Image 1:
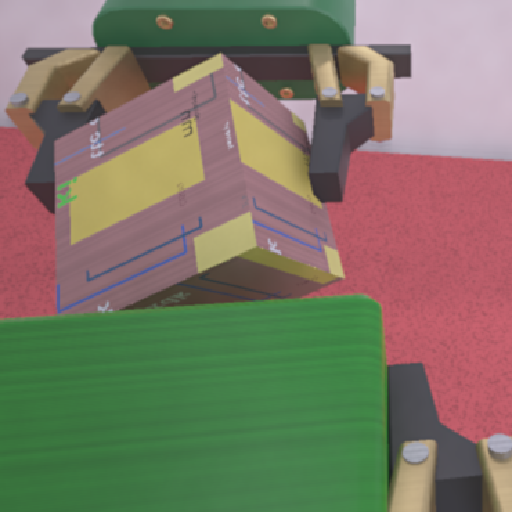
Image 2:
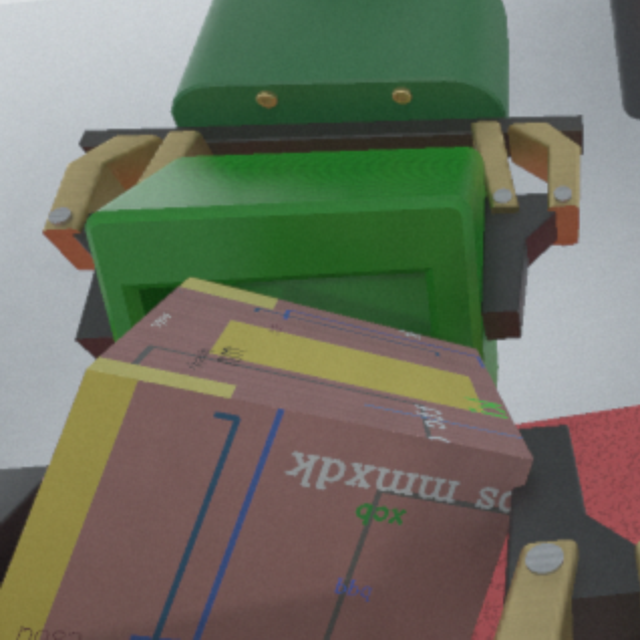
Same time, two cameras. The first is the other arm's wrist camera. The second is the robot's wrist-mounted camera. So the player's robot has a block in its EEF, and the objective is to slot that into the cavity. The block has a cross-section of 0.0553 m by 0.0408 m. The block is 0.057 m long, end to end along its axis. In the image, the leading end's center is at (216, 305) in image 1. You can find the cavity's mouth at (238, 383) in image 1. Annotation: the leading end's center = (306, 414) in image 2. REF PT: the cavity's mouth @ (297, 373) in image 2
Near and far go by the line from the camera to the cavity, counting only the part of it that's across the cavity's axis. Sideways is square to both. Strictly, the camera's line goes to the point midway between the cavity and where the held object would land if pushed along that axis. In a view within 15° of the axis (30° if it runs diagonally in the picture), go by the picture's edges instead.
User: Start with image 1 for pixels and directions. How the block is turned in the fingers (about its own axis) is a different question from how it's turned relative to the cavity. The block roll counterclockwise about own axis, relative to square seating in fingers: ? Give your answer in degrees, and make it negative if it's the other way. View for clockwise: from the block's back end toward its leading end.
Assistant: -22

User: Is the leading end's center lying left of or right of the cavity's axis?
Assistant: left

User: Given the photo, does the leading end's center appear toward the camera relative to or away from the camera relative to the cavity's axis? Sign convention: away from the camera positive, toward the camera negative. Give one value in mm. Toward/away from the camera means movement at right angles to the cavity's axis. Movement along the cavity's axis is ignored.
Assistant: -0.4

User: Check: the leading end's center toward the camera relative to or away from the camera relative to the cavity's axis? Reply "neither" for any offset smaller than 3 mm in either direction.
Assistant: neither

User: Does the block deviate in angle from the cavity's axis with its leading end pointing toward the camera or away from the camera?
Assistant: away

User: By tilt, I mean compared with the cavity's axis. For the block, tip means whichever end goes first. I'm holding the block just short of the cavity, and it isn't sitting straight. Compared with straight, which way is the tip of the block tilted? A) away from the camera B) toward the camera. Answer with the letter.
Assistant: A

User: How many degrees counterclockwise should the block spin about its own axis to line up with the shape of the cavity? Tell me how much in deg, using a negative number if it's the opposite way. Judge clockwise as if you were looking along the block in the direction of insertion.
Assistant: 24
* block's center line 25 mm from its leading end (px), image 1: (204, 221)
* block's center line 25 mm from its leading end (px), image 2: (296, 467)
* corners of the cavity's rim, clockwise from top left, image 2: (133, 293), (423, 276), (441, 443), (176, 466)
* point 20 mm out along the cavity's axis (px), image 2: (267, 430)
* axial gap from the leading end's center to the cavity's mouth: 20.2 mm
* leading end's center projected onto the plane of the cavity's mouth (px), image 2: (332, 358)
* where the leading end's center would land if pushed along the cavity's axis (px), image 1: (200, 380)

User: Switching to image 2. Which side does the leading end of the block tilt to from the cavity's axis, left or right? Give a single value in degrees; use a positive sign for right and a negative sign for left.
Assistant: -5

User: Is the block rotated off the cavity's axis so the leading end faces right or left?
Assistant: left

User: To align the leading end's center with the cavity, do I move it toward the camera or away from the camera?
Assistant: away
